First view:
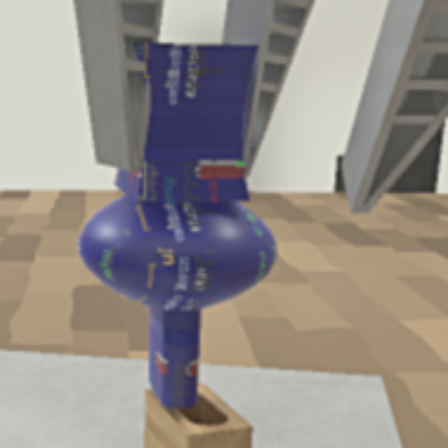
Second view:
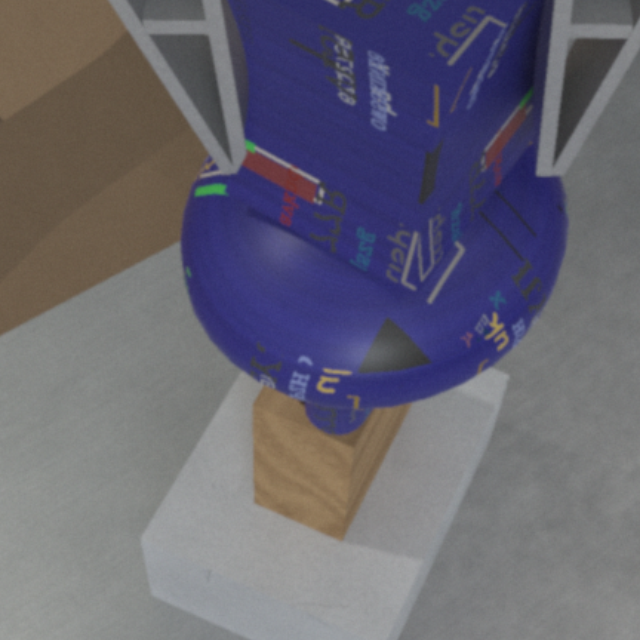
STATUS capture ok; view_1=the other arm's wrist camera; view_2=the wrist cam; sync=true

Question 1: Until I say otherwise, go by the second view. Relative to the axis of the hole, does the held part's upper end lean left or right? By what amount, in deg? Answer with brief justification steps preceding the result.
Tip at x=360, y=377
50 mm back along its center line: x=384, y=180
If it were straight, that would be at x=384, y=180
The difference has a component of 0.0 px left
At about 7.75 px/mm, that's 0.0 / 7.75 = 0.0 mm
Its upper end leans asin(0.0 / 50) = 0° that way
Answer: 0 degrees
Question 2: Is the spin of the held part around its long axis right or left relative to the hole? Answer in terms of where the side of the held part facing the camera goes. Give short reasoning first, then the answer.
Across its tip, its midline runs from x=335, y=363 to x=385, y=392
Matched to the hole, that would run from x=333, y=366 to x=387, y=389
So it's rolled about 7° left
Answer: left
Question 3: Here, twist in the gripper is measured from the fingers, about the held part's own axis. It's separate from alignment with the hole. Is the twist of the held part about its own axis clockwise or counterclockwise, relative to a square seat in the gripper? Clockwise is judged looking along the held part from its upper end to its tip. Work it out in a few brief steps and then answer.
Across its tip, its midline runs from x=335, y=363 to x=385, y=392
Square in the fingers, that would run from x=330, y=376 to x=389, y=379
So it's rolled about 30° clockwise
Answer: clockwise
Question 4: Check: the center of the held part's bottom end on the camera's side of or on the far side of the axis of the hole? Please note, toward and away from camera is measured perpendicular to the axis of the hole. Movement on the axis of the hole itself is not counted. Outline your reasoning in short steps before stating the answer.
The second view: tip at x=360, y=377, hole at x=345, y=349
The first view: tip at x=172, y=392, hole at x=196, y=407
Let g be the gap along the axis, d the offset away from the second view's camera, and s the offset to the right in the second view
s ≈ 2.9 mm
In the second view it looks -4.3 mm out along the axis: 0.53 g + 0.85 d - 0.01 s = -4.3
In the first view it looks 3.5 mm out along the axis: 0.92 g - 0.28 d - 0.26 s = 3.5
Solving: g = 2.6 mm, d = -6.6 mm
Answer: camera's side
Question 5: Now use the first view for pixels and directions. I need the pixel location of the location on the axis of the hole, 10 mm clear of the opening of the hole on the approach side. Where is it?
x=197, y=372
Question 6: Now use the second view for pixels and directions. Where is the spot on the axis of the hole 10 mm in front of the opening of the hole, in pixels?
x=349, y=316
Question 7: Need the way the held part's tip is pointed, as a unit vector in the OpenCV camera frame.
[-0.13, 0.50, 0.86]
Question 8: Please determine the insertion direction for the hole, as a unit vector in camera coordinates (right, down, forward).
[-0.13, 0.50, 0.86]
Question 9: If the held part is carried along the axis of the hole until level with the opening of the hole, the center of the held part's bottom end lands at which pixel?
x=359, y=385
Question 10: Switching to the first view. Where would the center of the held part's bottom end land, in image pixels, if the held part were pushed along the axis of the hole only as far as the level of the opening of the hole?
x=172, y=401
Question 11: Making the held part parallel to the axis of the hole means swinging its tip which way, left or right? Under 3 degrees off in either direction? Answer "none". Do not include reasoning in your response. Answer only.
none
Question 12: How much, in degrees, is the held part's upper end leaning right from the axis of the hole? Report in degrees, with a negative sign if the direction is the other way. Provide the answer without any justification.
0
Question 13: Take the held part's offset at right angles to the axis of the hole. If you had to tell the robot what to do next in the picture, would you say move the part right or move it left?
I'd say move it right.
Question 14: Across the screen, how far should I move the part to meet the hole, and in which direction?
6.6 mm to the right
